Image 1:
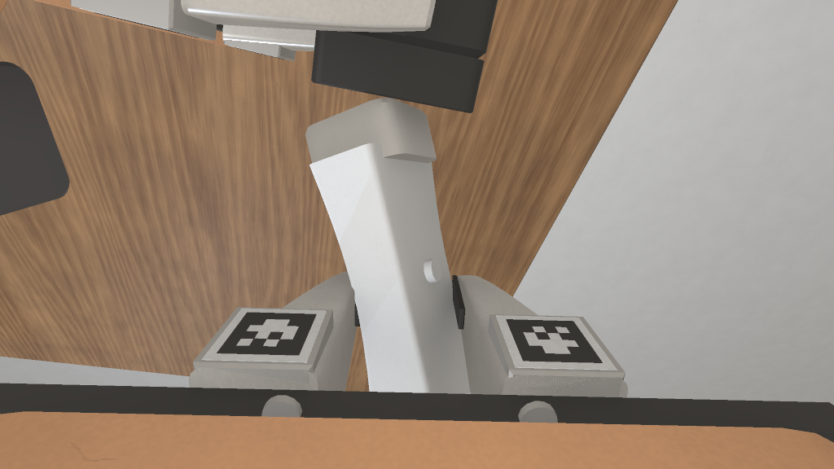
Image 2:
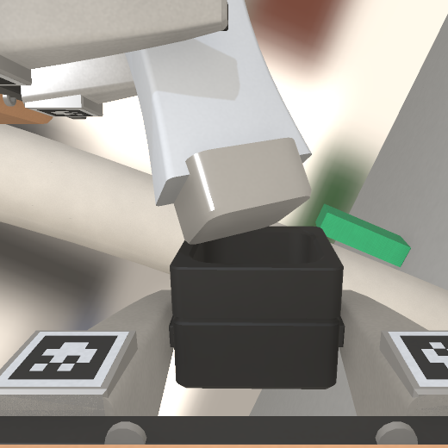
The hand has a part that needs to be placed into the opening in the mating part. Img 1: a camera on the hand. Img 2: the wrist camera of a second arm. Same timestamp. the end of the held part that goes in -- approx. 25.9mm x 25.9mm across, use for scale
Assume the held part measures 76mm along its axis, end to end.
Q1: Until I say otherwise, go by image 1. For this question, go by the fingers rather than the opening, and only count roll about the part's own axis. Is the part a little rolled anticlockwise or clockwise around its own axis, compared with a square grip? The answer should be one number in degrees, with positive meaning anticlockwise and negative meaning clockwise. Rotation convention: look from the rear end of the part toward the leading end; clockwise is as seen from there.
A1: 27
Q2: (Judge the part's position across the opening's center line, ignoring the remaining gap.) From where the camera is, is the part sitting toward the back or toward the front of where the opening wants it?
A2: front
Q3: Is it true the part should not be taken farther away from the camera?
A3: No
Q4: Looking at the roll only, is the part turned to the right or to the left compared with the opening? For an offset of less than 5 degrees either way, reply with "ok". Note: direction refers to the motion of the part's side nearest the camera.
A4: left
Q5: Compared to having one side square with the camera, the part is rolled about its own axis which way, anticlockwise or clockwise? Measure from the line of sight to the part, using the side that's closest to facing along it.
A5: anticlockwise
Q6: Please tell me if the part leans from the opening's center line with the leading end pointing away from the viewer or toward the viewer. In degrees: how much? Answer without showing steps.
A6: 21 degrees away
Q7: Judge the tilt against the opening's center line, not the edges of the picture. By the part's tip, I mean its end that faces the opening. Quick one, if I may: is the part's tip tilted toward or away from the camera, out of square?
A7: Away
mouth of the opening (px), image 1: (395, 97)
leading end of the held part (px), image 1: (367, 120)
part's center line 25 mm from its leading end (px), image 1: (389, 212)
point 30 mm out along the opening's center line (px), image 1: (378, 205)
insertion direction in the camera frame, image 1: [0.18, -0.93, -0.32]
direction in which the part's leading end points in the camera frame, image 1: [-0.23, -0.97, -0.01]
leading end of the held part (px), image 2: (247, 221)
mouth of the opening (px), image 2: (256, 243)
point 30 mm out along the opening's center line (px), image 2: (257, 118)
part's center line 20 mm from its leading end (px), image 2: (221, 142)
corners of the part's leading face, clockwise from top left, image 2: (211, 216), (316, 193), (273, 225), (185, 246)
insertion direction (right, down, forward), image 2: [0.00, 0.96, 0.29]
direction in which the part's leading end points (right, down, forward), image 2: [0.30, 0.94, -0.13]
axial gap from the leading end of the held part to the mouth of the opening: 7.0 mm
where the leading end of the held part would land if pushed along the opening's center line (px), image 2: (247, 250)
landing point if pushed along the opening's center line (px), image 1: (371, 92)
